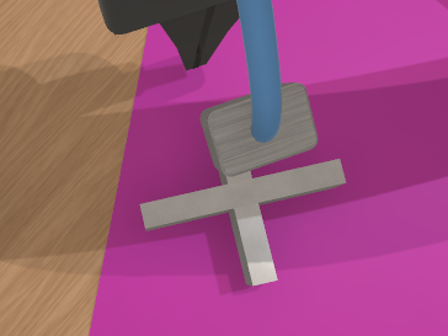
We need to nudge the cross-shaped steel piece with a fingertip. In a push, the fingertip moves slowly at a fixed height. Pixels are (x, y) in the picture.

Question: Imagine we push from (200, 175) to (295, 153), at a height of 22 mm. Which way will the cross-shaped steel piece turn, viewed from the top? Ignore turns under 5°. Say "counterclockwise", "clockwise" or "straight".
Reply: clockwise
